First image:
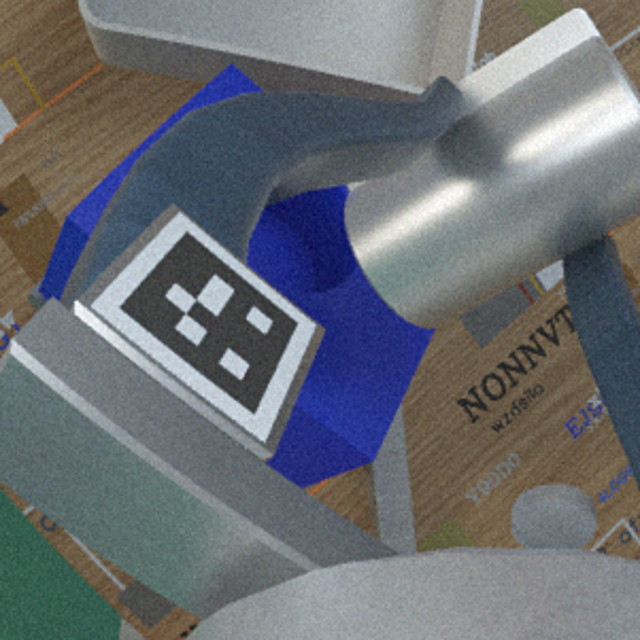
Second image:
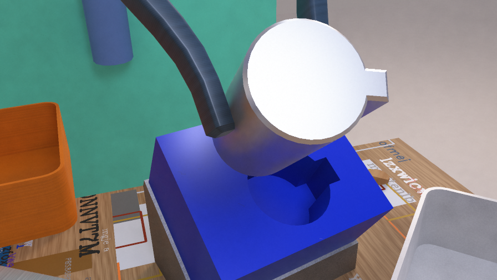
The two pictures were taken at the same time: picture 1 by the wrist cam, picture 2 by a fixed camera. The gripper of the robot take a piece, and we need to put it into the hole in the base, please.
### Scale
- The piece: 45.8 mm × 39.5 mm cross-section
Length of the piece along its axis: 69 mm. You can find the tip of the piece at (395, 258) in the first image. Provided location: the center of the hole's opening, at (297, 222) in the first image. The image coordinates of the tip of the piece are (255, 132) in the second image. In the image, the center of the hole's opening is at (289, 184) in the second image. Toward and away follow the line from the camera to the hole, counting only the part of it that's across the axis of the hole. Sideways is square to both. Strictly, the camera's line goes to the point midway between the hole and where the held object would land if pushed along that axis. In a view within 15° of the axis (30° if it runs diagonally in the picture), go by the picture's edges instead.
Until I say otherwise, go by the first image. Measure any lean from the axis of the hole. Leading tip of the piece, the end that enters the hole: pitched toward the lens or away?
Toward the lens
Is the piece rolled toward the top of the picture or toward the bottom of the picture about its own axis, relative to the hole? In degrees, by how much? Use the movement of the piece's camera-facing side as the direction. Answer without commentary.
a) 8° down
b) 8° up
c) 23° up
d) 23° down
c
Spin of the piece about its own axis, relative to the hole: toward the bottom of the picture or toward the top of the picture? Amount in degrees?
23° up
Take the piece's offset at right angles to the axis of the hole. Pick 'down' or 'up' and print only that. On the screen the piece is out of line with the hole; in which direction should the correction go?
up
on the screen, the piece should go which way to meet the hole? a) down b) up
b
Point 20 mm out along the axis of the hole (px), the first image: (331, 187)
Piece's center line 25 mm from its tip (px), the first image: (479, 207)
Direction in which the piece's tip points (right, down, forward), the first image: [-0.81, 0.46, 0.35]
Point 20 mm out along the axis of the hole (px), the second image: (303, 164)
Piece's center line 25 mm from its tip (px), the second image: (270, 117)
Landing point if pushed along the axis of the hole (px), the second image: (238, 169)
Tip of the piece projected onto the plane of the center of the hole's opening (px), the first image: (329, 309)
